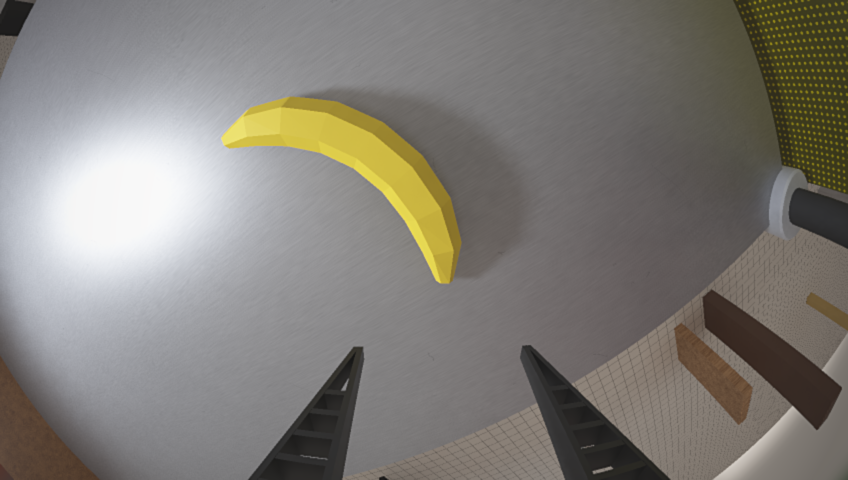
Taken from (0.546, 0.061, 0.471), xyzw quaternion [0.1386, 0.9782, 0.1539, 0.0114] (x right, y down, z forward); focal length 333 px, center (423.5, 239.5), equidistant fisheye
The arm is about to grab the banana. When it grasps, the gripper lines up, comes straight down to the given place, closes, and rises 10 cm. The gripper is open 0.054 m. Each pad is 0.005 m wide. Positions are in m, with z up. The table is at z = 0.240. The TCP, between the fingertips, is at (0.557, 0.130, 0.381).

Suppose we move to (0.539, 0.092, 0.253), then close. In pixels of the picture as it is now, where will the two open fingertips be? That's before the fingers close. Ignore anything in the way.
(400, 179) and (481, 181)

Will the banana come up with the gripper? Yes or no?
No
